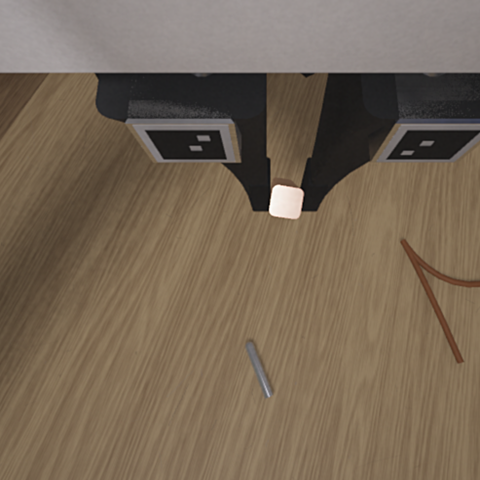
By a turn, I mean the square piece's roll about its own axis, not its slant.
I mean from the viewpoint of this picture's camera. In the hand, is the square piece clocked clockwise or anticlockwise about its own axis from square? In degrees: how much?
clockwise, 9°
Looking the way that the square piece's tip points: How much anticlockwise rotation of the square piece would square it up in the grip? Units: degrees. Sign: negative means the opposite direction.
9
